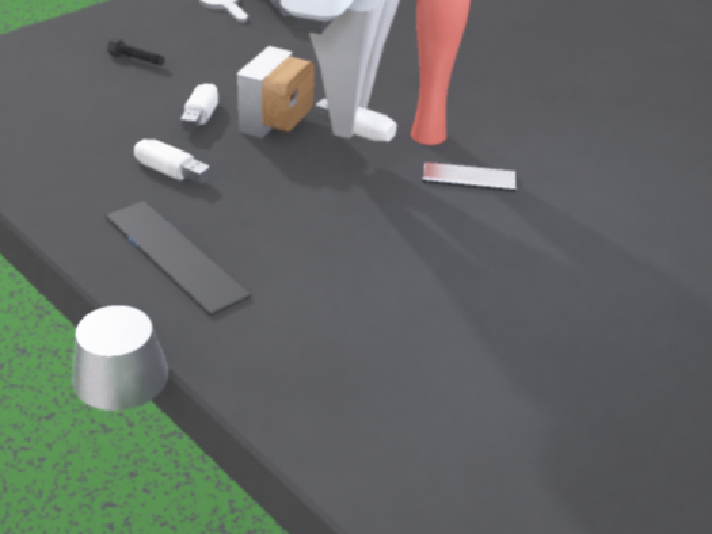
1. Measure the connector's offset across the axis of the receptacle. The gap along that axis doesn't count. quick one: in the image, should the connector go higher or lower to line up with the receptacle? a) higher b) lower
a
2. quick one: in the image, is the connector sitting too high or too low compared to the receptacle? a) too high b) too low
b
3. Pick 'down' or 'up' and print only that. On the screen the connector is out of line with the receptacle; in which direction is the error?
down
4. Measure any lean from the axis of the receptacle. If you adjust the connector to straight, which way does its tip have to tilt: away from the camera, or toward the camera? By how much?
Toward the camera, 6 degrees
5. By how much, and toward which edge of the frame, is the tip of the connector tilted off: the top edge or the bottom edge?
4° toward the top edge
